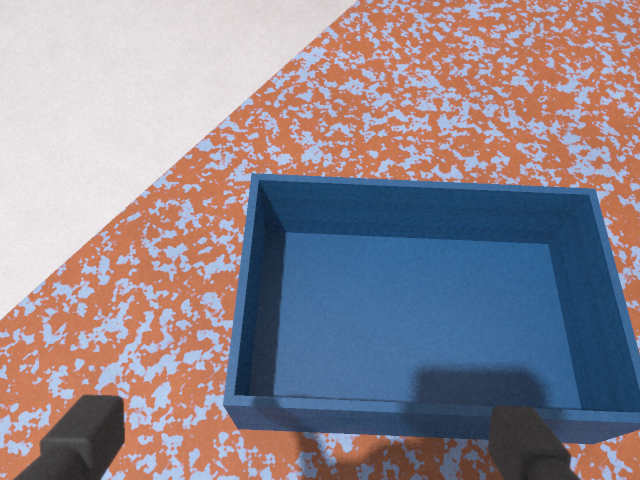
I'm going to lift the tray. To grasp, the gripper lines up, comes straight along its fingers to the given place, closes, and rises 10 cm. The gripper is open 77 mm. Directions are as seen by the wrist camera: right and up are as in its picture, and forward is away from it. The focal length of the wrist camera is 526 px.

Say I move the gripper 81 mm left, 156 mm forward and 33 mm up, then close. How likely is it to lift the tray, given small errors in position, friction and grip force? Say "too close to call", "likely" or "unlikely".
unlikely
